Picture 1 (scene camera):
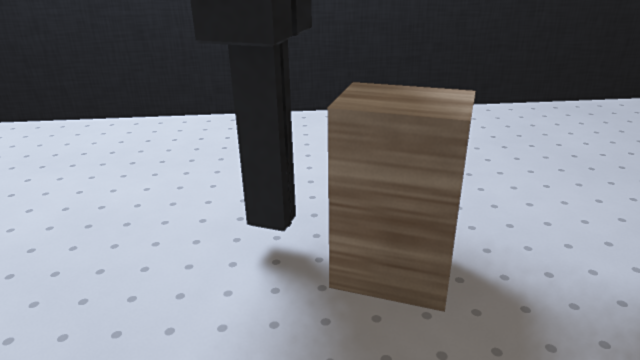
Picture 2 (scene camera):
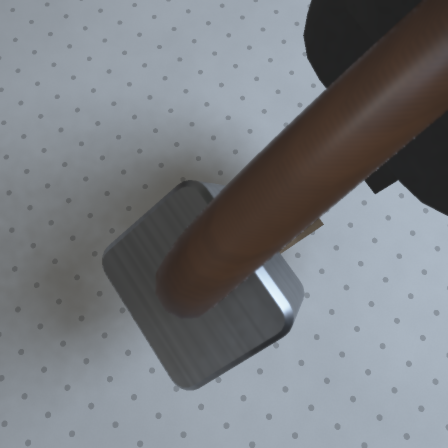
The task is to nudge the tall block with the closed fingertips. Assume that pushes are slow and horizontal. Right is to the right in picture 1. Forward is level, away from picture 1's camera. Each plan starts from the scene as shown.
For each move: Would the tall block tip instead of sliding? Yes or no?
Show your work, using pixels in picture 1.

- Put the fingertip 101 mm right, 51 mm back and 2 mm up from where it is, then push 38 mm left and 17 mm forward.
Center of mass: (398, 194)
Path: (569, 298) to (439, 268)
The push is 17 mm up, and the edge of the base is 25 mm past the center of mass.
Tipping takes table friction over about 1.5, and most tables have less.
Answer: No

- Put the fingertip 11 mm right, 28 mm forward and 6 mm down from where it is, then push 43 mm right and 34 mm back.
Center of mass: (398, 194)
Path: (300, 202) to (400, 241)
The push is 9 mm up, and the edge of the base is 25 mm past the center of mass.
Tipping takes table friction over about 2.8, and most tables have less.
Answer: No

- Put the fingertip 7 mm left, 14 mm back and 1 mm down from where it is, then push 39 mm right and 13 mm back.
Center of mass: (398, 194)
Path: (252, 242) to (352, 261)
The push is 14 mm up, and the edge of the base is 25 mm past the center of mass.
Tipping takes table friction over about 1.8, and most tables have less.
Answer: No
